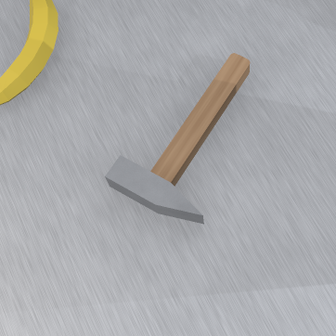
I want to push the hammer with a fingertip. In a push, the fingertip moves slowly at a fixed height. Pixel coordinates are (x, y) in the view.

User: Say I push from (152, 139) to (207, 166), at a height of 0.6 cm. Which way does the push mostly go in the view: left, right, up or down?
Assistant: right

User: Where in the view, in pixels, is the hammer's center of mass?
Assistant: (155, 183)

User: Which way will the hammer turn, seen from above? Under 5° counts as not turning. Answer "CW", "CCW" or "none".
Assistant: CW
